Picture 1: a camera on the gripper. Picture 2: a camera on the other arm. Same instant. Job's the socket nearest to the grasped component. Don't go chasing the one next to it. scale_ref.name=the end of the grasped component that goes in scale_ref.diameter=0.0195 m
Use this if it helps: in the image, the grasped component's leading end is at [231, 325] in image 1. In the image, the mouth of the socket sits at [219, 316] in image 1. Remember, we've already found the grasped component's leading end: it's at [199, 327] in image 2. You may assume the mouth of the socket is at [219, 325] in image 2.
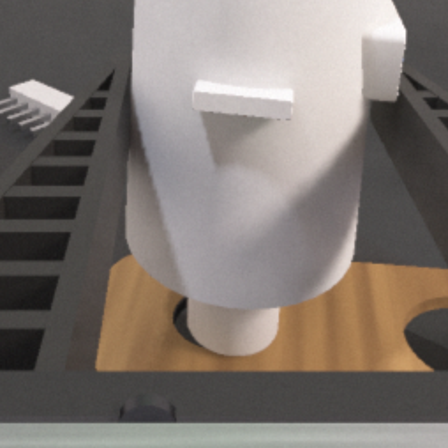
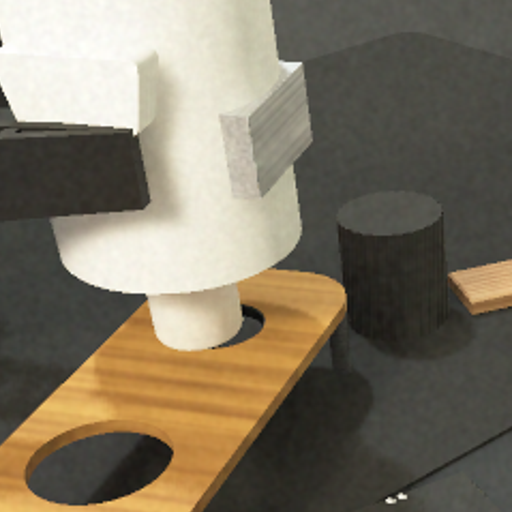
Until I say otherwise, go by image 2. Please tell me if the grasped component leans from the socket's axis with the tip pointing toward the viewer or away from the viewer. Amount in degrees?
away, 3°

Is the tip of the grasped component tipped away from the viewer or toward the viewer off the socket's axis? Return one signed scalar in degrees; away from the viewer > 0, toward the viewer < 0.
3

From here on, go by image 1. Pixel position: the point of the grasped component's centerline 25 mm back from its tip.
[239, 219]

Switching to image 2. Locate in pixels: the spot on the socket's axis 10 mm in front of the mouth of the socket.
[212, 285]

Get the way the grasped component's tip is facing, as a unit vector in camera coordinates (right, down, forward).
[0.05, 0.80, 0.59]

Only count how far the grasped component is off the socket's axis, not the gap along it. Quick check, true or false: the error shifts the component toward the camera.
True

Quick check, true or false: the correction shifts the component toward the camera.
False

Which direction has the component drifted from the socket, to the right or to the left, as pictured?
It has drifted to the left.

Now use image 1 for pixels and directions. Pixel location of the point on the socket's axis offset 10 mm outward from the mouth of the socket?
[219, 275]

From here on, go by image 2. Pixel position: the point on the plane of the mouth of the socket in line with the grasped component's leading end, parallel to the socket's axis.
[200, 330]

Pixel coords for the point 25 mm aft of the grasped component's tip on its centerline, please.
[179, 228]

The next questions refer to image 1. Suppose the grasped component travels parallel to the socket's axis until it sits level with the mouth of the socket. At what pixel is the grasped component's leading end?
[231, 327]
